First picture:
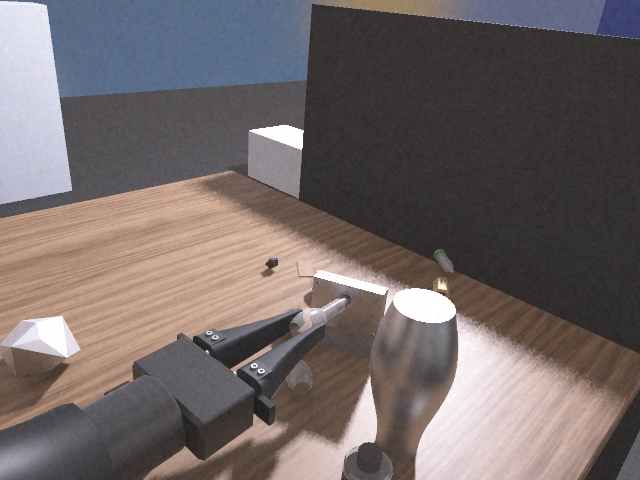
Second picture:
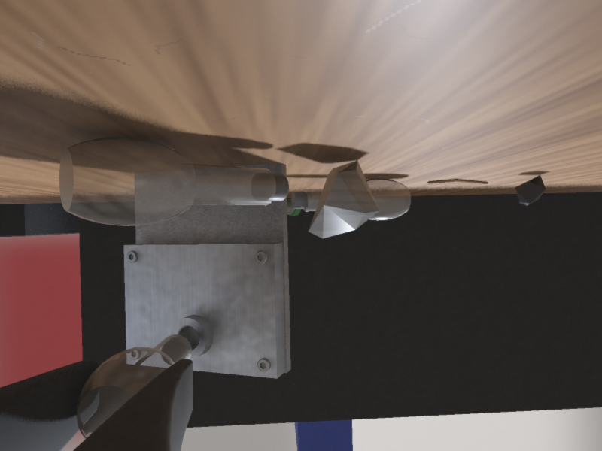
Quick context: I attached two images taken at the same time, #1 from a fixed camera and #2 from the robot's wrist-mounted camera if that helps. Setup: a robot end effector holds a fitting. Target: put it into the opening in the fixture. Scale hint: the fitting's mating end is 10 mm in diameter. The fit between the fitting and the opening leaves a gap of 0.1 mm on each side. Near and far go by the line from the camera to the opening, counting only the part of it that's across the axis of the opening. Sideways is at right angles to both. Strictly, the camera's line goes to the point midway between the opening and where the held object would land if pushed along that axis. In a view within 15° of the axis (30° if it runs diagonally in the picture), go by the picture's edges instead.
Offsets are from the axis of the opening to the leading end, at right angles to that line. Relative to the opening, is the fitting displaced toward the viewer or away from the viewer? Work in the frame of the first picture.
Toward the viewer
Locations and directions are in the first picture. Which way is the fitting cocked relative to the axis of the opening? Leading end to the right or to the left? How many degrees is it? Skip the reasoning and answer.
17.6° right
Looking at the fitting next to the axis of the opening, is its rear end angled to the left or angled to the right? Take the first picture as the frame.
Left
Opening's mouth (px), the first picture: [344, 301]
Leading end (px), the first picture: [344, 302]
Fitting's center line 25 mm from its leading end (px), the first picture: [328, 311]
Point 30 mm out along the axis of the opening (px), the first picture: [335, 316]
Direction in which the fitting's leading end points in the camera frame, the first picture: [0.65, -0.29, 0.70]
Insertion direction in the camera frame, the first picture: [0.37, -0.38, 0.85]
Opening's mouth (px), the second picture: [188, 338]
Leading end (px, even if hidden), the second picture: [180, 346]
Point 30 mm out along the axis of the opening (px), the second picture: [142, 358]
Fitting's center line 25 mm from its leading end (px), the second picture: [162, 363]
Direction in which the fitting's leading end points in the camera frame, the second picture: [0.00, 0.00, 1.00]
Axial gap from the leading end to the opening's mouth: 4.8 mm
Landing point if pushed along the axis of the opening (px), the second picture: [186, 343]
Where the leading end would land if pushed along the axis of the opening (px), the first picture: [345, 299]
